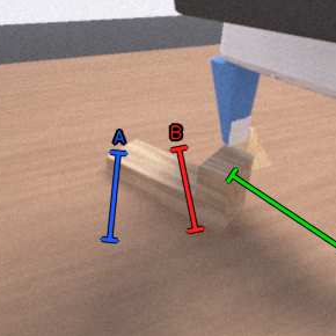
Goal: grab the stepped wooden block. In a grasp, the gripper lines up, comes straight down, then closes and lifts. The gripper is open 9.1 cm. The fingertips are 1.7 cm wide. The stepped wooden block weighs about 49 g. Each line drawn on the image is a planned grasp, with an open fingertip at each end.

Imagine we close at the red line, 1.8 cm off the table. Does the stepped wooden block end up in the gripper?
No
